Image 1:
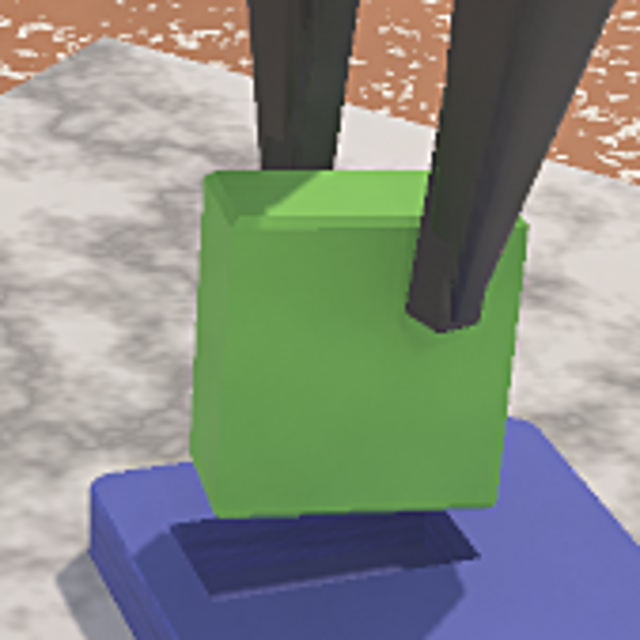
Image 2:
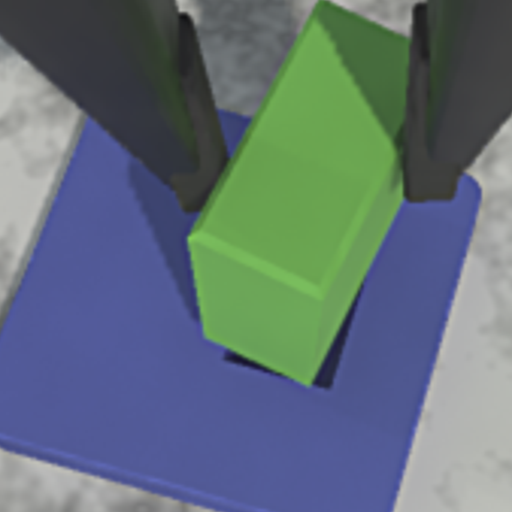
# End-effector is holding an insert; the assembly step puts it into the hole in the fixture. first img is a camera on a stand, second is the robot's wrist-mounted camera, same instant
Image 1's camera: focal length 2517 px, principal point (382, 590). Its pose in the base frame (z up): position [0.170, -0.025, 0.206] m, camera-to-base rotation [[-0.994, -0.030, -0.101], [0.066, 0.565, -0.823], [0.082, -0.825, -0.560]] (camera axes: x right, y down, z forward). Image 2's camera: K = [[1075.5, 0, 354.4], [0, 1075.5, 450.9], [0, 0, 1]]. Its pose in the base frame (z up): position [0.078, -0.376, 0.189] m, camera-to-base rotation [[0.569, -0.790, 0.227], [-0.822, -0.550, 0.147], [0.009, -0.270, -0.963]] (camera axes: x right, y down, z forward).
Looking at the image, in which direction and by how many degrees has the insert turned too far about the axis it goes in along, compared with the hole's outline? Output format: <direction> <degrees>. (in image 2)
clockwise 8.8

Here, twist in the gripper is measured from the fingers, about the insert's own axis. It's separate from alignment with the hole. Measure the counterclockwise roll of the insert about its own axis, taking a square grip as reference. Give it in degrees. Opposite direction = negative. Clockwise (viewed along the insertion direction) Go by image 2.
-27.6

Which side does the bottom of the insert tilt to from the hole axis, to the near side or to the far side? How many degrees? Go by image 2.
3.8° to the far side

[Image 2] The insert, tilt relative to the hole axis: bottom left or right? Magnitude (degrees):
3.9° left

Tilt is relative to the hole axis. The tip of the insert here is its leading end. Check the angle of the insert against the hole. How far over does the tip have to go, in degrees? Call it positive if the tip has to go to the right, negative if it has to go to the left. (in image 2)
+3.9°

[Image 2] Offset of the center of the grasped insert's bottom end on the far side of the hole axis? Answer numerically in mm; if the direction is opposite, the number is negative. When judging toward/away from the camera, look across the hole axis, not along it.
-2.2

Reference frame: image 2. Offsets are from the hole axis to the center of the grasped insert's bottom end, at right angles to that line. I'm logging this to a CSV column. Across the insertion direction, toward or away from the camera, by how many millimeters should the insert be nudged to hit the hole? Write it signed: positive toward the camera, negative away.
-2.2
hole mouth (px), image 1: (324, 541)
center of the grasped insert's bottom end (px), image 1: (340, 486)
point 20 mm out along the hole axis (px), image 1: (334, 419)
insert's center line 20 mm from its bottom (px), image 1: (351, 355)
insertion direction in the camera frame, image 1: [-0.08, 0.82, 0.56]
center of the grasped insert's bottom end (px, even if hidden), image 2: (308, 264)
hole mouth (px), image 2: (309, 273)
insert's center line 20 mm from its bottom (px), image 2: (313, 214)
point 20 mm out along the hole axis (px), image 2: (305, 220)
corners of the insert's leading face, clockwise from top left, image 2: (310, 154), (398, 195), (305, 379), (214, 336)
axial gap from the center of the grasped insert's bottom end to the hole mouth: 8.5 mm
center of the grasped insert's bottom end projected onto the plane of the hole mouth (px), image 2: (310, 284)
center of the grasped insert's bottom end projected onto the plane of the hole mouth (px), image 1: (336, 536)
